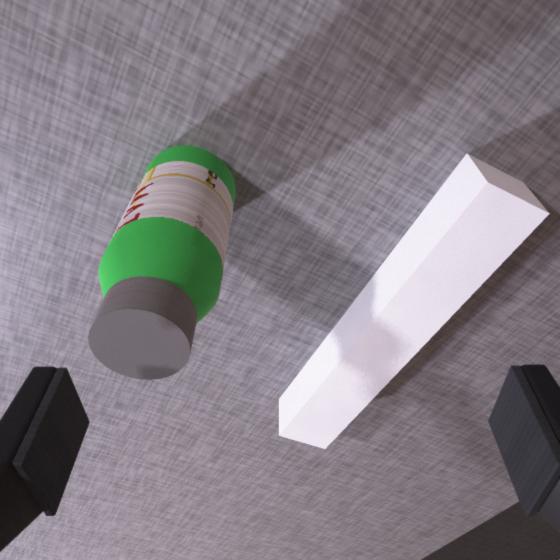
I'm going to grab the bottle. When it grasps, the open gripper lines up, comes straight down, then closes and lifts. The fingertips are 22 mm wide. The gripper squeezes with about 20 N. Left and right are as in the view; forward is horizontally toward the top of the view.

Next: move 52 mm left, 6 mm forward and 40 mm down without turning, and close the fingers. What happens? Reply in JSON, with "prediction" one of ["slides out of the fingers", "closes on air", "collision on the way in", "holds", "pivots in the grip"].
{"prediction": "holds"}
